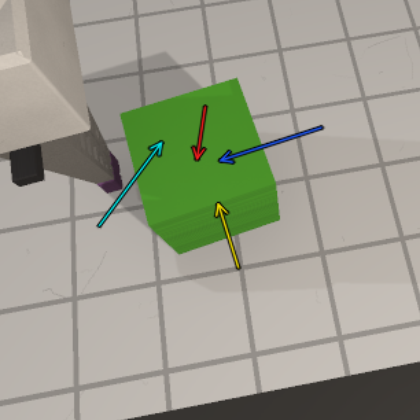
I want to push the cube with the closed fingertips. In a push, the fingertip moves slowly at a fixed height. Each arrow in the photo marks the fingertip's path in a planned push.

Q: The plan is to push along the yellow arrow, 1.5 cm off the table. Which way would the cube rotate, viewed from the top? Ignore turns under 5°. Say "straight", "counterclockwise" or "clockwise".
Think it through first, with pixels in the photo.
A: The push goes from (238, 267) to (218, 204).
In the photo, it goes mostly up.
The center of mass is at (206, 171). Projected to the push's height, it's at (211, 181).
The push's line passes through the center of mass.
Pushing up, through the center of mass, slides it with almost no turn.
Answer: straight
